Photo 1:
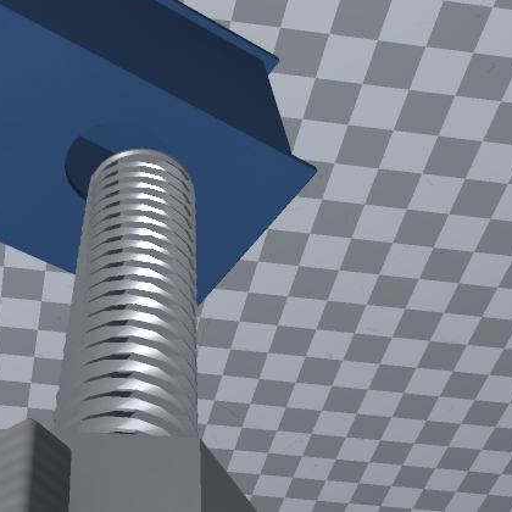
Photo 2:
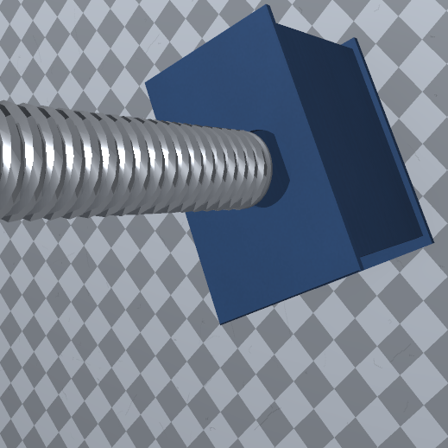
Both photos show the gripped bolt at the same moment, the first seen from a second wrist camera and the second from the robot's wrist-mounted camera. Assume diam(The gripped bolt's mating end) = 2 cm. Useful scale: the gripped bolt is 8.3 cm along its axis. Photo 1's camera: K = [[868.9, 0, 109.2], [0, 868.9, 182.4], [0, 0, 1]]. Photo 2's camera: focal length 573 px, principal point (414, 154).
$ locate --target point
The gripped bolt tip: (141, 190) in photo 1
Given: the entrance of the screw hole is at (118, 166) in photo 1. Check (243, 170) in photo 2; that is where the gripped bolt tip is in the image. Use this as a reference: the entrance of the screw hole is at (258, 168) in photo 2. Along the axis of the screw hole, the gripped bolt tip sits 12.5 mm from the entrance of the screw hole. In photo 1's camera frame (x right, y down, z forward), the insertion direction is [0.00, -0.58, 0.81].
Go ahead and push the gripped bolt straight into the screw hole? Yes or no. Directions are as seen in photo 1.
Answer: No. Tilt the gripped bolt's tail end 4 deg right, pivoting on its tip. Move the gripped bolt 4.5 mm left and 3.1 mm away from the camera. Then guide it straight in.
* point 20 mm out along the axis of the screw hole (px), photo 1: (118, 229)
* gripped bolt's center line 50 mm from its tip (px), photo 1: (127, 397)
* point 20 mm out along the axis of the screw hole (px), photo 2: (204, 170)
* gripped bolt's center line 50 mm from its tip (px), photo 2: (33, 162)
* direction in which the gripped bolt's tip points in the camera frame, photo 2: [0.45, 0.05, 0.89]
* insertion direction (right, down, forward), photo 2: [0.40, 0.00, 0.92]
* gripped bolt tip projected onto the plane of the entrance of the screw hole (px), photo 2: (275, 168)
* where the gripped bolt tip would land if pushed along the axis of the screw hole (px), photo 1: (140, 153)
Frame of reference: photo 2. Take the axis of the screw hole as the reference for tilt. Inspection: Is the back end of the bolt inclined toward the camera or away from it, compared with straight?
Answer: The back end is inclined 3° away from the camera.
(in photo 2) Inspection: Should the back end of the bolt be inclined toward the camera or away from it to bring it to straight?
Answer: The back end should be inclined 3° toward the camera.
